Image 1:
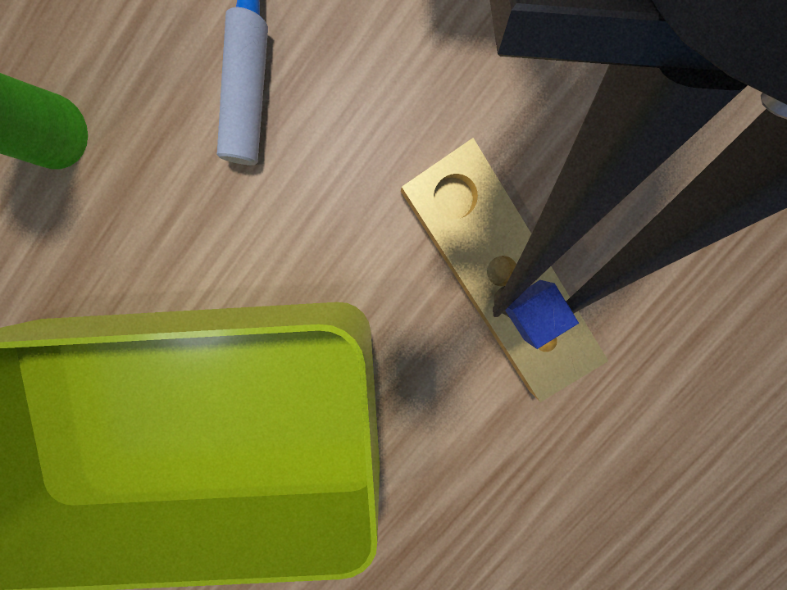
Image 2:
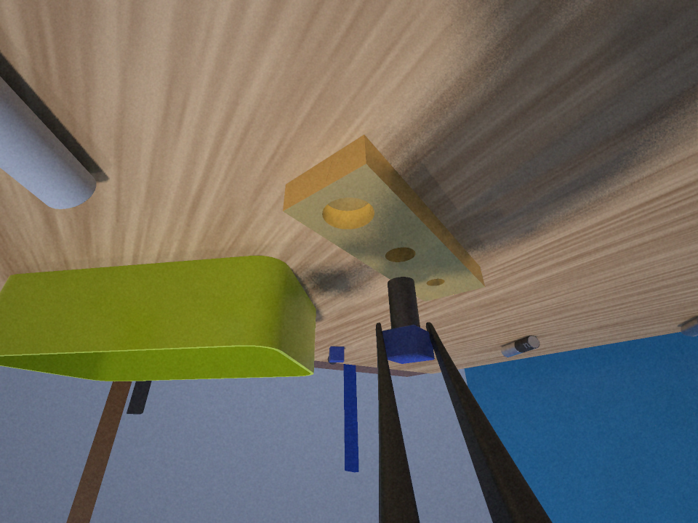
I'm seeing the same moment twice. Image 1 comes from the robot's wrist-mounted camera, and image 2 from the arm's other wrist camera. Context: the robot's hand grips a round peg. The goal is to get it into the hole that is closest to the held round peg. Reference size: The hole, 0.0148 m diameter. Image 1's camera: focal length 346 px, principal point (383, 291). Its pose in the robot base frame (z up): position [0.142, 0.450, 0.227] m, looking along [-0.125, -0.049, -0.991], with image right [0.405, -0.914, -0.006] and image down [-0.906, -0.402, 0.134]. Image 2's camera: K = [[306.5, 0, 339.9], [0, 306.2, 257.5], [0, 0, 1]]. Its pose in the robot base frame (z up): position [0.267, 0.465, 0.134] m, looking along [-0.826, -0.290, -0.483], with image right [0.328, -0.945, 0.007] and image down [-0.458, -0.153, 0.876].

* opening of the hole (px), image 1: (502, 271)
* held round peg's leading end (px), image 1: (508, 299)
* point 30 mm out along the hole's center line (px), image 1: (527, 277)
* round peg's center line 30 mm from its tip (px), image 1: (536, 312)
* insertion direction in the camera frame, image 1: [0.01, -0.13, 0.99]
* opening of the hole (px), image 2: (400, 255)
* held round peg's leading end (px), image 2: (400, 282)
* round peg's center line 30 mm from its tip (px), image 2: (407, 341)
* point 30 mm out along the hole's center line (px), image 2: (407, 313)
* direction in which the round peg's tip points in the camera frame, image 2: [0.00, -0.88, 0.48]
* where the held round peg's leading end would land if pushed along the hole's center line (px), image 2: (398, 266)
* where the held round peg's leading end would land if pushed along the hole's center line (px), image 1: (501, 296)
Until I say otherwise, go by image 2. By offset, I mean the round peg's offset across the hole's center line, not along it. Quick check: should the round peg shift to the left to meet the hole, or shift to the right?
It should shift to the right.
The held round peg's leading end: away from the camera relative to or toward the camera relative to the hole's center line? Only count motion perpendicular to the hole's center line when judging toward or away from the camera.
away
